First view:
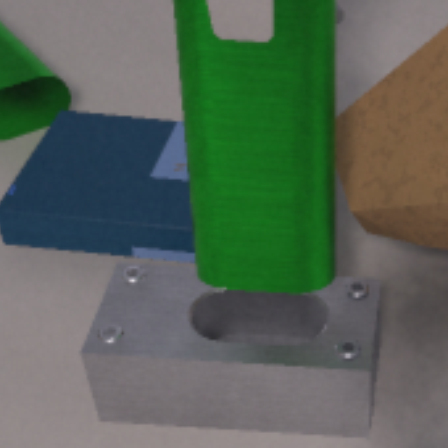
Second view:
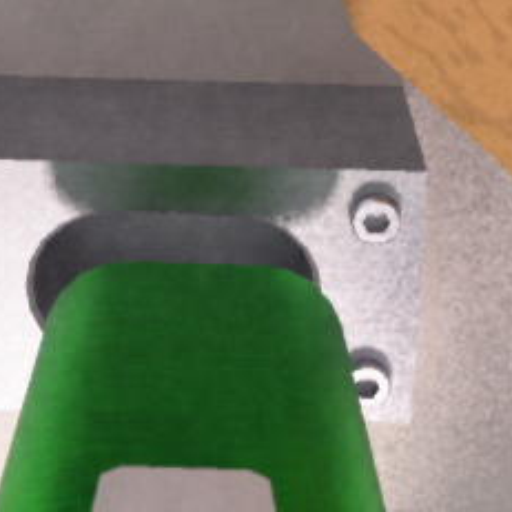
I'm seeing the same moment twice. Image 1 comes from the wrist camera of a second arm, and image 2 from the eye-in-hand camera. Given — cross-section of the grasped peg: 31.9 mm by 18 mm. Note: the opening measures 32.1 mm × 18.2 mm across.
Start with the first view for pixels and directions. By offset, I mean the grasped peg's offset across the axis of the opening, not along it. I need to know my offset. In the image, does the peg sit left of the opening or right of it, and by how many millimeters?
Right of it, 2.6 mm
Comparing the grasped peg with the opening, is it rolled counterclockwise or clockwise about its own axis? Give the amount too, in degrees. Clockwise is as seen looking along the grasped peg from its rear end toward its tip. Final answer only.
0°
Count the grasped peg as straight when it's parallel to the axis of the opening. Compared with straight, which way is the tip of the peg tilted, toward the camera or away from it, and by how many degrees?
Toward the camera, 12°
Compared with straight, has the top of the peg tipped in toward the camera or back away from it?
It has tipped 12 degrees back away from the camera.
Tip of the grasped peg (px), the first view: (266, 271)
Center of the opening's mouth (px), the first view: (259, 314)
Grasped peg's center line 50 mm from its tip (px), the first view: (257, 57)
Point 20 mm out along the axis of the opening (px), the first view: (253, 249)
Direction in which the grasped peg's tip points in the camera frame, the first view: [-0.06, 0.84, 0.54]
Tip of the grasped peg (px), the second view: (194, 346)
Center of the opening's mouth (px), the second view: (173, 290)
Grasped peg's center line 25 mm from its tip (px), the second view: (191, 444)
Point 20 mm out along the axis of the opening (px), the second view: (168, 391)
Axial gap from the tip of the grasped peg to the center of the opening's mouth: 12.9 mm
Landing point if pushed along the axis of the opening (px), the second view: (195, 284)
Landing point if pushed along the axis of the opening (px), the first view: (270, 312)
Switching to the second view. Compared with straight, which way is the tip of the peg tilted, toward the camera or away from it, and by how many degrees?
Away from the camera, 12°
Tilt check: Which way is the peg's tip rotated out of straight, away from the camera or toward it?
The tip is rotated 12° away from the camera.
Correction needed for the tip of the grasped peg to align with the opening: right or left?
Left
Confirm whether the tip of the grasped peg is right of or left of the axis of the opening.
Right
